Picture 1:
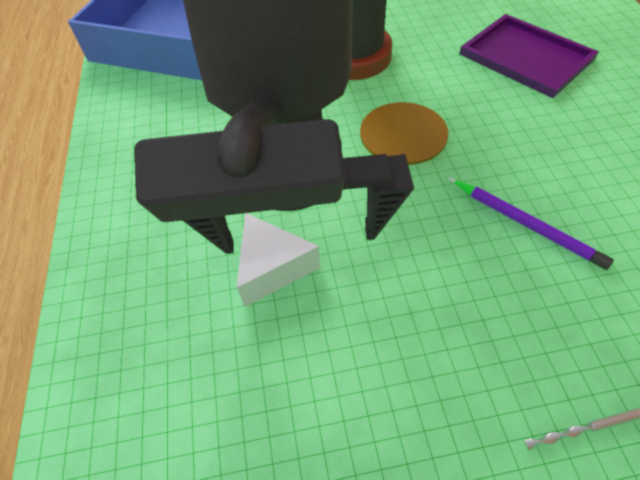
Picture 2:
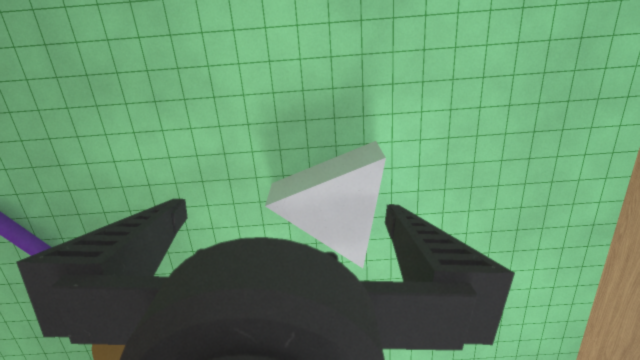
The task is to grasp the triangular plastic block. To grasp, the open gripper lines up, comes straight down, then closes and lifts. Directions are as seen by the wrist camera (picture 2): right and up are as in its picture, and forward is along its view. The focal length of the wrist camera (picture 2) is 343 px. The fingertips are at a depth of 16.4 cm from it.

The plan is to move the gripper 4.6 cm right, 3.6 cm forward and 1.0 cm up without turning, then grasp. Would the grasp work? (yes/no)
no
